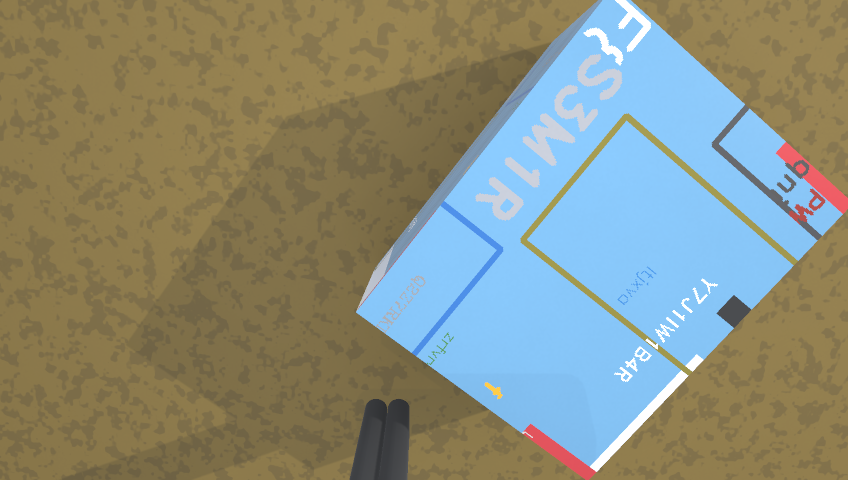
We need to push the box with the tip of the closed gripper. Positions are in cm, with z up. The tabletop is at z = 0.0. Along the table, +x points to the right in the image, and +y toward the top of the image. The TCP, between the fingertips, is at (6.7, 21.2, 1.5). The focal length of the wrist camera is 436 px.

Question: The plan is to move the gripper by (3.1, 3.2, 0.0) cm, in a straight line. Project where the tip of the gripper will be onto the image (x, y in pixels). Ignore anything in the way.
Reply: (489, 316)

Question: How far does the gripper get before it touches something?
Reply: About 2.4 cm

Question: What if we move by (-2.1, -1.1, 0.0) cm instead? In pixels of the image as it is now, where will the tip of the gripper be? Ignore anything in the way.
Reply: (320, 448)

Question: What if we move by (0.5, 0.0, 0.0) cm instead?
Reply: (405, 415)

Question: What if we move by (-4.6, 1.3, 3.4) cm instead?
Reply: (173, 449)

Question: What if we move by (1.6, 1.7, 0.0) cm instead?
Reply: (438, 364)

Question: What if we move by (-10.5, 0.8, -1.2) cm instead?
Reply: (73, 375)
